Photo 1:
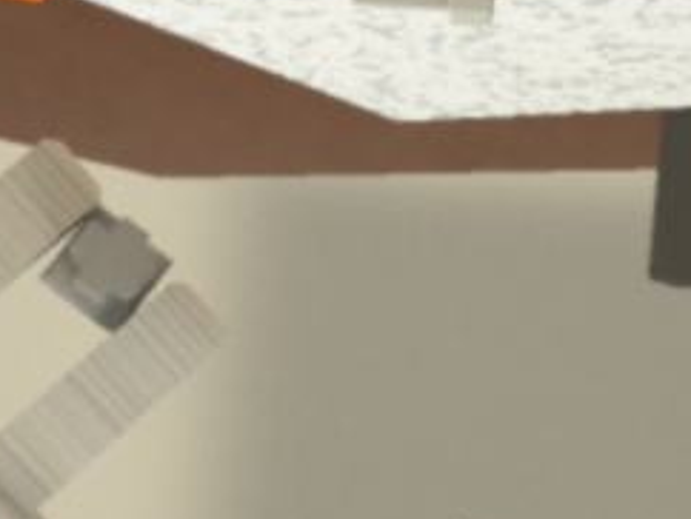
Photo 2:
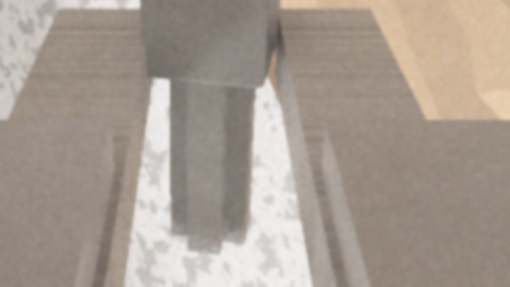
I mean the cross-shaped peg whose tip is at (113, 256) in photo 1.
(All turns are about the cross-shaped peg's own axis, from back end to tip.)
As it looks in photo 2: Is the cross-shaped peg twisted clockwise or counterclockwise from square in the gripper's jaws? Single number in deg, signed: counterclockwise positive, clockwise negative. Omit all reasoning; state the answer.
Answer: -11
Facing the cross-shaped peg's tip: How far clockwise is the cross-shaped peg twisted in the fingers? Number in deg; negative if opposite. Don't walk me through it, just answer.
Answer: -11
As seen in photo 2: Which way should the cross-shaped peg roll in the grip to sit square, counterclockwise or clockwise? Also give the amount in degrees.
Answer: counterclockwise, 11°
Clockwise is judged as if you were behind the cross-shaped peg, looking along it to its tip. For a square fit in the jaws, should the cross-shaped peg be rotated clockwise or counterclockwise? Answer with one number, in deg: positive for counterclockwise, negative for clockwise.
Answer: +11
